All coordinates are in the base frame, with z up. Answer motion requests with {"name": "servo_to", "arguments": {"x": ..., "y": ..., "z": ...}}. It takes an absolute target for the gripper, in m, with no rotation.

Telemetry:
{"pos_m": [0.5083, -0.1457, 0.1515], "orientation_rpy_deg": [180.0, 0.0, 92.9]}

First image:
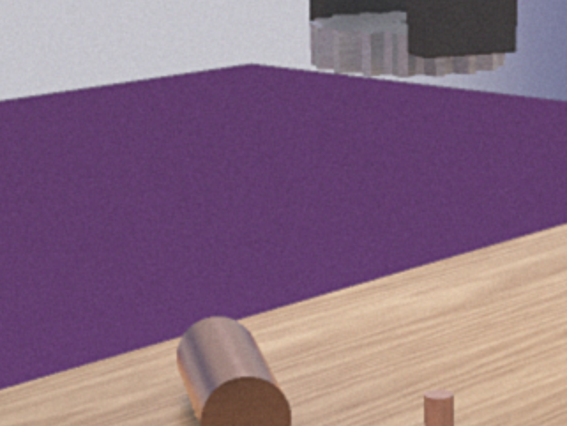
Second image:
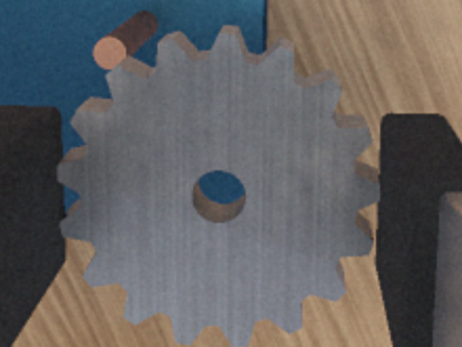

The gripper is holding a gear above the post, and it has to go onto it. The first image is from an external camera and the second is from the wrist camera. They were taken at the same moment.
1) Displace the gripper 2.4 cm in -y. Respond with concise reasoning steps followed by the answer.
Now at [0.5083, -0.1457, 0.1515]
Move by [0.0000, -0.0240, 0.0000]
x: 0.5083 + 0.0000 = 0.5083
y: -0.1457 - 0.0240 = -0.1697
z: 0.1515 + 0.0000 = 0.1515
Answer: {"name": "servo_to", "arguments": {"x": 0.5083, "y": -0.1697, "z": 0.1515}}
